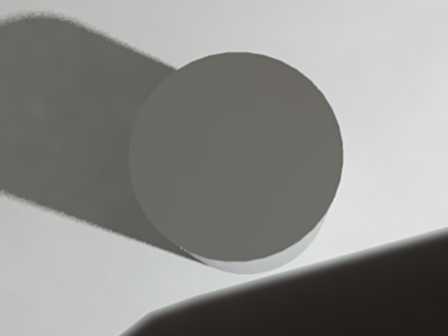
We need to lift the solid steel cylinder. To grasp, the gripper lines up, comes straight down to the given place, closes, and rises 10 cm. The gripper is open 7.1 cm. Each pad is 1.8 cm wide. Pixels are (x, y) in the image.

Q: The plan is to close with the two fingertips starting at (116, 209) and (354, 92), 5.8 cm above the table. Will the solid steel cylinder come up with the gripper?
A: Yes.
